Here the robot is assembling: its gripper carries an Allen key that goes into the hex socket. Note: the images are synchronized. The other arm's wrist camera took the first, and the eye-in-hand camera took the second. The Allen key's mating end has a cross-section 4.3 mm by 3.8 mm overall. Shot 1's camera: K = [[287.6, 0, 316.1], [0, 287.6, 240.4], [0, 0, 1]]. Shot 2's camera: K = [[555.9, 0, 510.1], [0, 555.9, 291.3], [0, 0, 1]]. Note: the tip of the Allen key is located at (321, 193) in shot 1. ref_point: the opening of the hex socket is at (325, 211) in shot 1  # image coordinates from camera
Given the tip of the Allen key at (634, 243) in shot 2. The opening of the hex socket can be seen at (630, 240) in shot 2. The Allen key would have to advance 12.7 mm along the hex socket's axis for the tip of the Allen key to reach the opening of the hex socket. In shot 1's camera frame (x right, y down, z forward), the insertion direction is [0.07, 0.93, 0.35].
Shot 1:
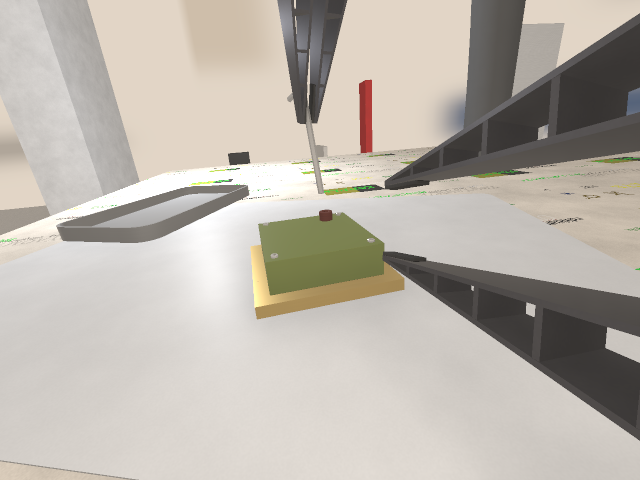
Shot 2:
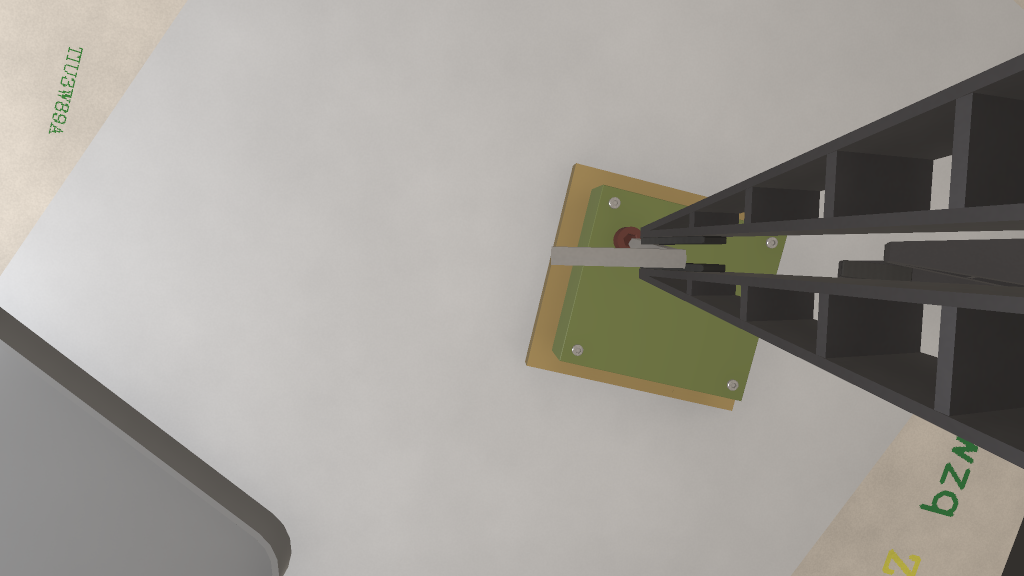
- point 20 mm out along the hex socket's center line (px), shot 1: (323, 183)
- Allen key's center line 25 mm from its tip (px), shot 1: (314, 158)
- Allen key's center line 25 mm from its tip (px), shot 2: (644, 247)
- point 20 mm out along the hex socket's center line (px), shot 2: (649, 240)
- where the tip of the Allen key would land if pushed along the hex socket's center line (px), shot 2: (624, 243)
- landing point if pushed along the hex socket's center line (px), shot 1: (322, 210)
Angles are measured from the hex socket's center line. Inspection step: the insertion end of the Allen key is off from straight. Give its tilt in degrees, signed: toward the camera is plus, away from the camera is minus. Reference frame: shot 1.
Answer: 9°
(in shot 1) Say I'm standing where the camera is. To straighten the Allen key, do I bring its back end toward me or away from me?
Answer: Toward
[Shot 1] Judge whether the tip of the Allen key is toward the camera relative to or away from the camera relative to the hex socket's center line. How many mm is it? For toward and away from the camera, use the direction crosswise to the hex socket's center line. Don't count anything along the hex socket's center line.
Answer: 1.6 mm away
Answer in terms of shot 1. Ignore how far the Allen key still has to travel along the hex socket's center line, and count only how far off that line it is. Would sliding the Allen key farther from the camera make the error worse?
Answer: Yes
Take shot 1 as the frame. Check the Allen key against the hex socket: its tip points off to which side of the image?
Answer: Right
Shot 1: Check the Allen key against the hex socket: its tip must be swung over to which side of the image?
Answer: Left
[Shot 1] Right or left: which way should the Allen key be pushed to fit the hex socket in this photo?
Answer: It should be pushed to the right.
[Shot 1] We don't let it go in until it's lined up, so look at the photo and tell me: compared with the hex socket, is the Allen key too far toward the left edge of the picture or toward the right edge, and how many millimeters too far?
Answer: Toward the left edge, 2.2 mm
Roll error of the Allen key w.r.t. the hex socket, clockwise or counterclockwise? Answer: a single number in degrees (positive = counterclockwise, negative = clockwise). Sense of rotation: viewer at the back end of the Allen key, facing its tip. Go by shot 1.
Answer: 13
